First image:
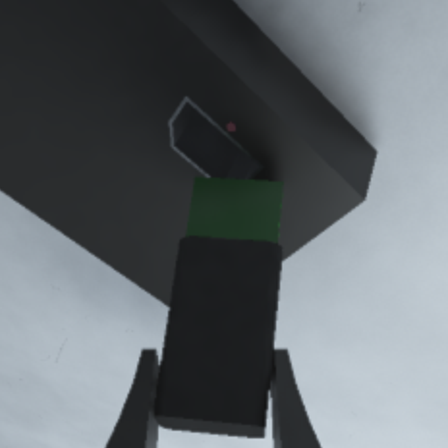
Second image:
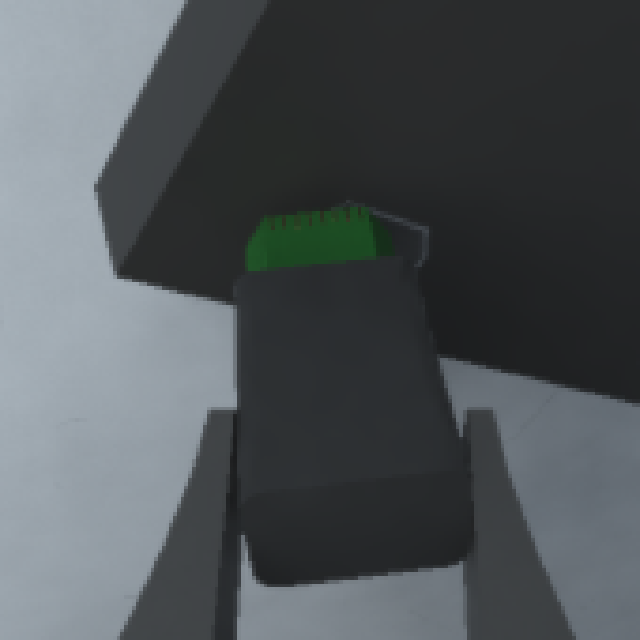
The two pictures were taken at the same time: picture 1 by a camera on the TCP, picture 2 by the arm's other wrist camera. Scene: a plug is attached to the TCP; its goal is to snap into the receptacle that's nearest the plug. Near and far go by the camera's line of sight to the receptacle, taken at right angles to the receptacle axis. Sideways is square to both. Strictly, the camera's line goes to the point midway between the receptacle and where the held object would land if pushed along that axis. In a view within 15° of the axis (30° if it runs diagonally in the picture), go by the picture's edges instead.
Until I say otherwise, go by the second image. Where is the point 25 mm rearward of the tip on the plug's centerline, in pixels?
(333, 345)
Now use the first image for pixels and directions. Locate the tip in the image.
(239, 194)
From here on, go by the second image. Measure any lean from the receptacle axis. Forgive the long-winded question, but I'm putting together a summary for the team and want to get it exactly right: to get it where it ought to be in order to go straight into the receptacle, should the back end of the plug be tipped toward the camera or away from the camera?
Away
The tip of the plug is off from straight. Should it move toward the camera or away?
toward
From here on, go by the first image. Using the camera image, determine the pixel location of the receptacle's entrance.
(211, 151)
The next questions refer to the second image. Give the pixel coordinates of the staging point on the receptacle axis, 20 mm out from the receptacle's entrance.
(406, 343)
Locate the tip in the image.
(318, 245)
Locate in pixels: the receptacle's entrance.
(366, 246)
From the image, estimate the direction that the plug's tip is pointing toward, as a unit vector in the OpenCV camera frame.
[-0.11, -0.70, 0.71]
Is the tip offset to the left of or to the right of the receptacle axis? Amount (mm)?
6.6 mm left
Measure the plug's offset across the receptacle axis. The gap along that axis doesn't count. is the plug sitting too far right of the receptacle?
no
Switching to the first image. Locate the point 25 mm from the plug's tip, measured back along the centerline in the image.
(228, 287)
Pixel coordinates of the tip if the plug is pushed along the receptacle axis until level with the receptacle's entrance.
(244, 182)
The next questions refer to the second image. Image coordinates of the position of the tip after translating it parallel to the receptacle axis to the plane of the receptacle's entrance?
(311, 225)
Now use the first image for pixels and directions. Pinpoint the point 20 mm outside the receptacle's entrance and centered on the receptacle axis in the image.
(183, 205)
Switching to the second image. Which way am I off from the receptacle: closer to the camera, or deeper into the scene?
Closer to the camera.
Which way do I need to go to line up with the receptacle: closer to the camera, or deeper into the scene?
Deeper into the scene.
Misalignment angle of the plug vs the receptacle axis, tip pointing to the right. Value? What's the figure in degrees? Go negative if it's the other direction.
5.8
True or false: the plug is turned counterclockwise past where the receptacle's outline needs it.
True
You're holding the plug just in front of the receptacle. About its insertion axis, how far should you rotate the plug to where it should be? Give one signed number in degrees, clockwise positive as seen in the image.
+35.6°
